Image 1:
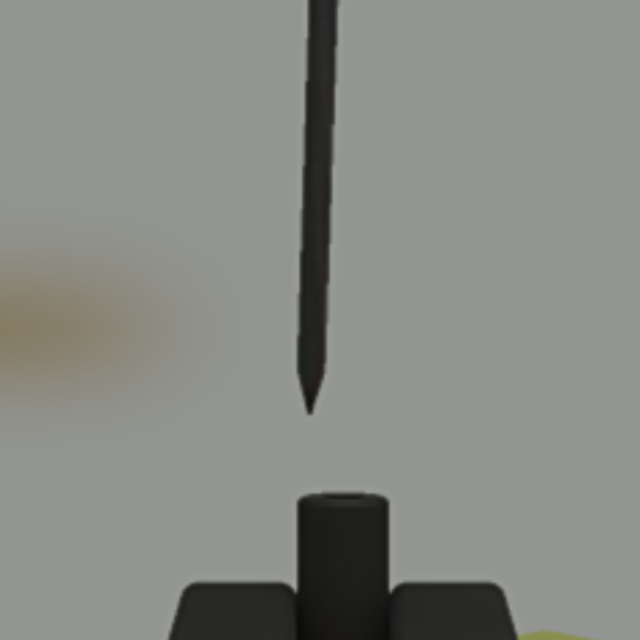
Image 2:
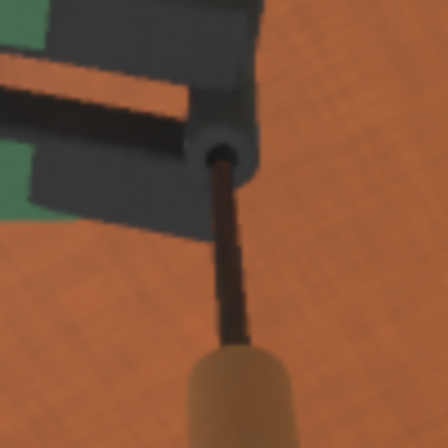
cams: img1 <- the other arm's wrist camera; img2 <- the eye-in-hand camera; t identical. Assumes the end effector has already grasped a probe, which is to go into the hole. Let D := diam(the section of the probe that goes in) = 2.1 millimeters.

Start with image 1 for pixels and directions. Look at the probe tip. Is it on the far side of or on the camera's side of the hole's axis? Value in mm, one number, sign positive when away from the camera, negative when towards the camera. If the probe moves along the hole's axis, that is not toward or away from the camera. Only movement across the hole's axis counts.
-0.5
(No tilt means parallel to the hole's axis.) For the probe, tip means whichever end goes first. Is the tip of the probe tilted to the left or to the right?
The tip is tilted to the left.
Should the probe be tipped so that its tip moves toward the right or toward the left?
Its tip should move toward the right.
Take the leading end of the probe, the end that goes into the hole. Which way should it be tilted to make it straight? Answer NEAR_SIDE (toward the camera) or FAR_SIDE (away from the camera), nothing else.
FAR_SIDE
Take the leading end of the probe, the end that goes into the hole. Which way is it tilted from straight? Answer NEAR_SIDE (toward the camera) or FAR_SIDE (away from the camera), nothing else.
NEAR_SIDE
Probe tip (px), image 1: [309, 415]
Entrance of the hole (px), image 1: [343, 496]
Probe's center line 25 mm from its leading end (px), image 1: [321, 60]
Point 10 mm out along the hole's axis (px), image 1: [343, 359]
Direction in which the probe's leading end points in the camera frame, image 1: [-0.04, 0.99, 0.13]
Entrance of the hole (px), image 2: [221, 159]
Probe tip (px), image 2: [219, 159]
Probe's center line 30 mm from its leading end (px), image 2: [235, 347]
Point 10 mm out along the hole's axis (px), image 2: [221, 205]
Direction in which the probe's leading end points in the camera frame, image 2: [-0.06, -0.58, 0.81]
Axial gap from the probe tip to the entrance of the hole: 6.0 mm
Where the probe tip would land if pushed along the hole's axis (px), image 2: [220, 133]
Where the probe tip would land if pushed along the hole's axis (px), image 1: [309, 497]
